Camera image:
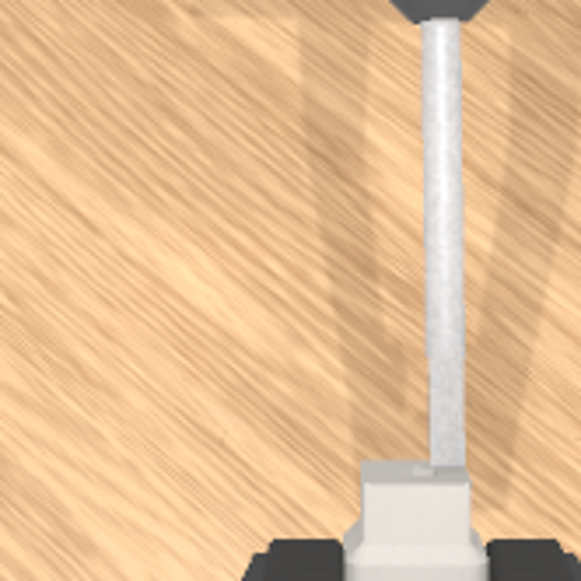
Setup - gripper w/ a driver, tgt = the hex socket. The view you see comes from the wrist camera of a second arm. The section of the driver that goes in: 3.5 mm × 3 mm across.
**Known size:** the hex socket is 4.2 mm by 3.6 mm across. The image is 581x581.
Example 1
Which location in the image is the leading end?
[447, 466]

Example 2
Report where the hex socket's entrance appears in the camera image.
[414, 471]

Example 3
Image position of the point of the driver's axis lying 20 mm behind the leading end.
[444, 244]

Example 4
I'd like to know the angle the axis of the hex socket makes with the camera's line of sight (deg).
78.2

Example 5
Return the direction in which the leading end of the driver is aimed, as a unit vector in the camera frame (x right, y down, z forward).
[0.02, 1.00, 0.07]

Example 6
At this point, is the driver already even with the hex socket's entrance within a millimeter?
yes

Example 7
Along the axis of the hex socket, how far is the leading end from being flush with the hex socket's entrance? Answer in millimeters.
0 mm

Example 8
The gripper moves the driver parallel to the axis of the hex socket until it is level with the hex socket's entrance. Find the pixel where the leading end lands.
[447, 468]

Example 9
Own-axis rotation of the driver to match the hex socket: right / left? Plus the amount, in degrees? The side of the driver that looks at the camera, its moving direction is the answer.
Unclear from this view: probably between 11.0° left and 31.0° right. A closer look or another angle would help.

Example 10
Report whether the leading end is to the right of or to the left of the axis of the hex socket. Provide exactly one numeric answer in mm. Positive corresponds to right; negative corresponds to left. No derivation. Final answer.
3

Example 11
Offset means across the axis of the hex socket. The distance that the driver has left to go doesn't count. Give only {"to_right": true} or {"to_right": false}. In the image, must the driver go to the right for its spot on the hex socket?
{"to_right": false}
